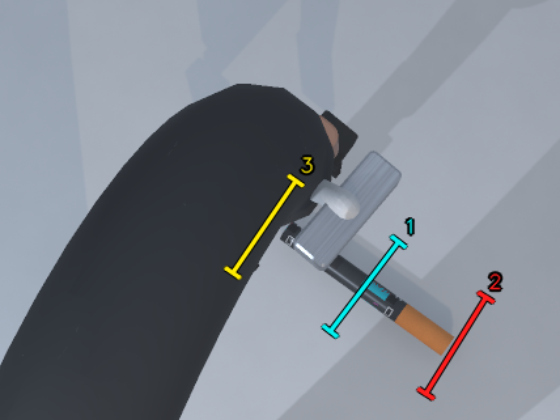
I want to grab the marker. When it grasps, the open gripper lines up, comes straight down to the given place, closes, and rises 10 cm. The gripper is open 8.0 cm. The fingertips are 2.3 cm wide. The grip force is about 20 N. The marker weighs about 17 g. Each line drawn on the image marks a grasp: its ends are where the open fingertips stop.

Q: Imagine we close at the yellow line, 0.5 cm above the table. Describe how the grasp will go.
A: The fingers miss it, and close on air.
